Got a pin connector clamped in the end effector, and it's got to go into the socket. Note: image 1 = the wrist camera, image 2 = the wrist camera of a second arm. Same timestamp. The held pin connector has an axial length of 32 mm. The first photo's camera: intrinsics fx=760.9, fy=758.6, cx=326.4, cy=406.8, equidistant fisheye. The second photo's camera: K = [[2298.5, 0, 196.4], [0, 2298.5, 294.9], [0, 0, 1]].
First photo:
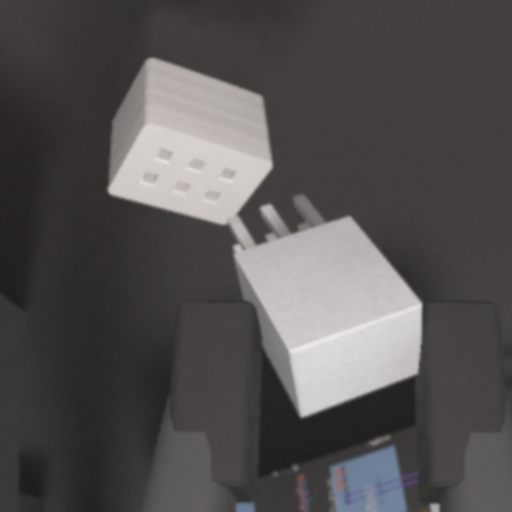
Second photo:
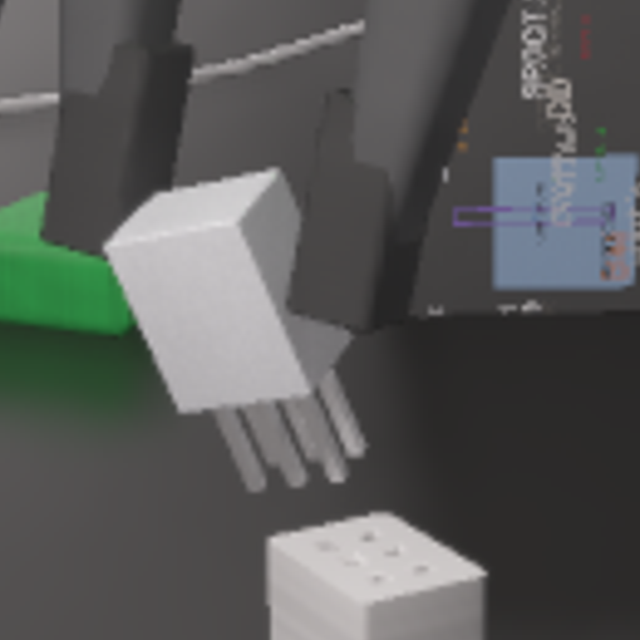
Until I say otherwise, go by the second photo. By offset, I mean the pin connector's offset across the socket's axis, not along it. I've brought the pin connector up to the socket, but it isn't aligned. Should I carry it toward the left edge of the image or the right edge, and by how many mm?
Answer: The right edge, 6.8 mm

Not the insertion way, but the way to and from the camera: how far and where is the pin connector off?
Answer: 10.0 mm too far from the camera

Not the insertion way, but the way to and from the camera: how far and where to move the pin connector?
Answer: 10.0 mm closer to the camera

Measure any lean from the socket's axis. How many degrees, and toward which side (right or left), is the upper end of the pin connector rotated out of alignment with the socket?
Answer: 21° to the left

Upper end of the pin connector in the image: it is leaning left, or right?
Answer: left

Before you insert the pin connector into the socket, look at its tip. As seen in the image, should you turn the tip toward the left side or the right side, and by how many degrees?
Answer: The left side, 21 degrees

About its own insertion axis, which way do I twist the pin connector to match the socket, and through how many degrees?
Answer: Clockwise, through 35 degrees.

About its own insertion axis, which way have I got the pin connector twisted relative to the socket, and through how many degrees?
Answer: Counterclockwise, through 35 degrees.

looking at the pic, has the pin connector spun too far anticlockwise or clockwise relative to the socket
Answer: anticlockwise

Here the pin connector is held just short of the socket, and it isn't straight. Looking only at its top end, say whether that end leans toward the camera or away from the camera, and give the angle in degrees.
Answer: Toward the camera, 8°

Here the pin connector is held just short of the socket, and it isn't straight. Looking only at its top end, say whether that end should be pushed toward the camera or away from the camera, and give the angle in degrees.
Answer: Away from the camera, 8°

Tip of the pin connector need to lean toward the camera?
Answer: Yes
